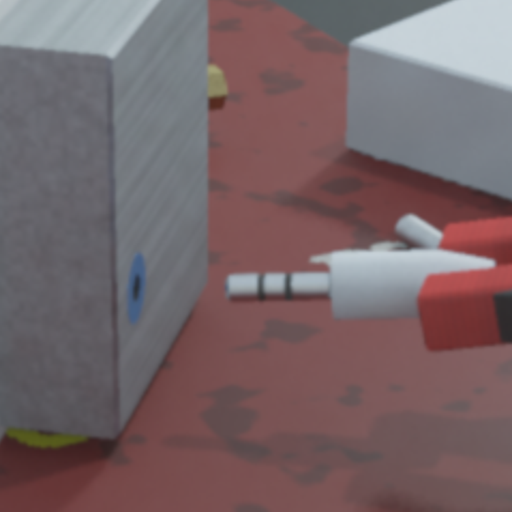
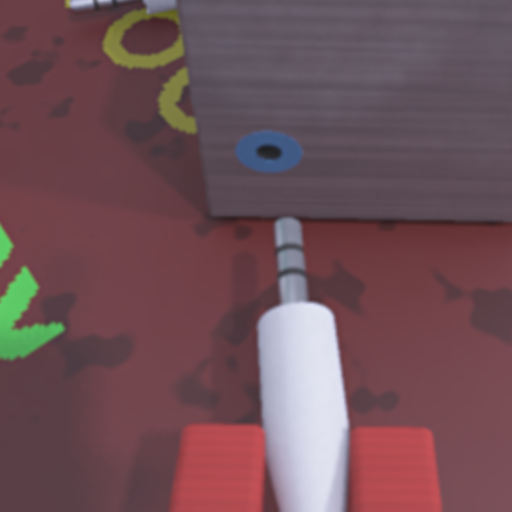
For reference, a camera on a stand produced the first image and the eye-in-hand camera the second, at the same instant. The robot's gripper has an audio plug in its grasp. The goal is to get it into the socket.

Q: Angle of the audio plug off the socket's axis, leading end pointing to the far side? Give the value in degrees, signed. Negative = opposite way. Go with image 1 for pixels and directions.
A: -4

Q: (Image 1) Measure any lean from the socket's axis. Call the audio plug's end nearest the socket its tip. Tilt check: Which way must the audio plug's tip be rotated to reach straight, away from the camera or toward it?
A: The tip must be rotated 4° away from the camera.

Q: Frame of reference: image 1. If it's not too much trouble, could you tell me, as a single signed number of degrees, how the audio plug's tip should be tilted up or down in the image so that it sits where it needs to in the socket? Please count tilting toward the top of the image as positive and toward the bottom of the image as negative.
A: +7°

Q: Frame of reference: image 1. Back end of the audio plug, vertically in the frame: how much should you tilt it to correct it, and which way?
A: 7°, down

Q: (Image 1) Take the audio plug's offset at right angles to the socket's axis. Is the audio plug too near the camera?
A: No

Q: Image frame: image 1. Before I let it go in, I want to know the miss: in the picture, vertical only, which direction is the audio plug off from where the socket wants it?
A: Up

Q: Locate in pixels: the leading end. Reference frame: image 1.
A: (226, 288)

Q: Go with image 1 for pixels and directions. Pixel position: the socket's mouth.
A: (136, 288)

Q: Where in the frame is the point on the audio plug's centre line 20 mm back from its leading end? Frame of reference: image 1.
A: (380, 285)

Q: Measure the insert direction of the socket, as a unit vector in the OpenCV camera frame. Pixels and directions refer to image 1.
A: [-0.98, -0.12, 0.13]

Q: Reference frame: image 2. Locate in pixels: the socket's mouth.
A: (268, 152)

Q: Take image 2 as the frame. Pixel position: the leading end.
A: (286, 223)

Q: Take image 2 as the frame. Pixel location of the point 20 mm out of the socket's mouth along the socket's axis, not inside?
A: (258, 285)

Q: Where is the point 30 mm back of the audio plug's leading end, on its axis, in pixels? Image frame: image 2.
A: (310, 472)

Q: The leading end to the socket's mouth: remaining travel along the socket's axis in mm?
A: 11.3 mm

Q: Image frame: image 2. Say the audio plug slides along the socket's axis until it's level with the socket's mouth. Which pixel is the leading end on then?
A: (289, 152)

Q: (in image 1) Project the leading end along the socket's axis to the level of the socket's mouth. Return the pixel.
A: (141, 279)
